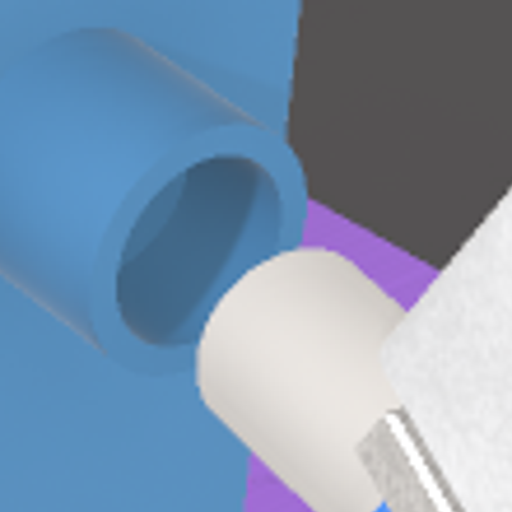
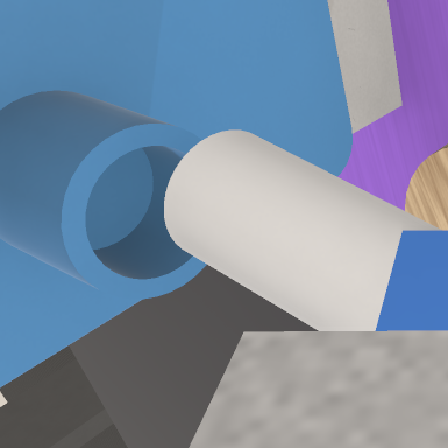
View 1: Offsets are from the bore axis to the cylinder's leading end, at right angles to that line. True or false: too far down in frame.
True
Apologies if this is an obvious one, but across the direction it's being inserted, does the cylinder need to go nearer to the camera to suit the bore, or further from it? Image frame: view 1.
nearer
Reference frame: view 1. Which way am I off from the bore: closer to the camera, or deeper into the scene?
Deeper into the scene.
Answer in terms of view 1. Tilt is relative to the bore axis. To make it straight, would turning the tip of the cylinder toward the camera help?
Yes
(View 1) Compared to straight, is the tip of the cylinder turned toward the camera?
No
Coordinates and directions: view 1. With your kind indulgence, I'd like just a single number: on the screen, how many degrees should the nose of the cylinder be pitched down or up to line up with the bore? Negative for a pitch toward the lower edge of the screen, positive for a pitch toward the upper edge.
-5°
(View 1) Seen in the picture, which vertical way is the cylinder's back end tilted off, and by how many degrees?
Down, 5°
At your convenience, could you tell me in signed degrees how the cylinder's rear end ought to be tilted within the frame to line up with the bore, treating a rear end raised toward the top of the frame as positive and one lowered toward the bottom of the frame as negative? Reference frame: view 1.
+5°
